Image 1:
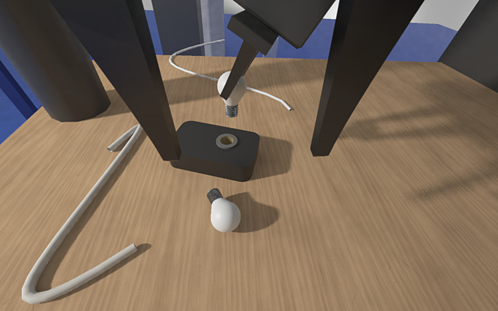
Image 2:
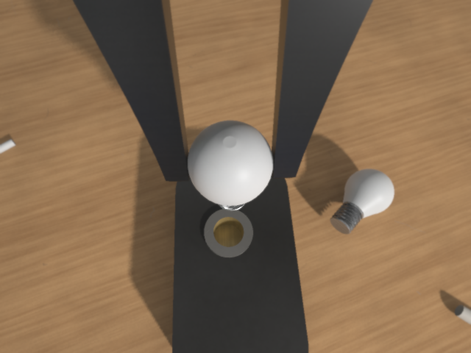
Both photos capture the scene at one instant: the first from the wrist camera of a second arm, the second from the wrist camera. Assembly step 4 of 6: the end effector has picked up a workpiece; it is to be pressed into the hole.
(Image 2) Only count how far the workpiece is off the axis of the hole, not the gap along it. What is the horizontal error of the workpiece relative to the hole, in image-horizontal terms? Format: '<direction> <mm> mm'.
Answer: left 1.4 mm
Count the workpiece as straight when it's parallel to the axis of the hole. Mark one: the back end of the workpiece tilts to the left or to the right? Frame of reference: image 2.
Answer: left
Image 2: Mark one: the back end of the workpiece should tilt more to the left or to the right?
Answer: right
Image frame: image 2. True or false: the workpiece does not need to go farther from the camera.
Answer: True
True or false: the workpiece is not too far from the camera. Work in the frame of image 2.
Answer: False
